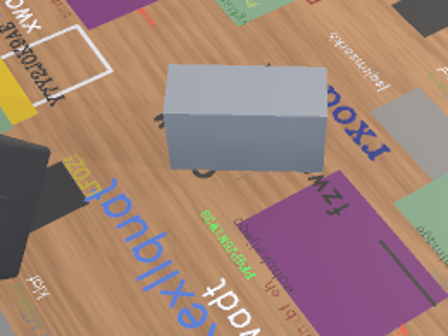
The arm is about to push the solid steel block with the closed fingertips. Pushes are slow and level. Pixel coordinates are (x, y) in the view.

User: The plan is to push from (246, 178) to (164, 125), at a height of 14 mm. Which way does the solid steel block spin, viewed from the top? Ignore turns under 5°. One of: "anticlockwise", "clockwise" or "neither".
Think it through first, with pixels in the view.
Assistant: In the view, it goes mostly left.
The center of mass is at (247, 119).
The push's line passes below the center of mass.
Pushing left, below the center of mass, turns it clockwise.
Answer: clockwise
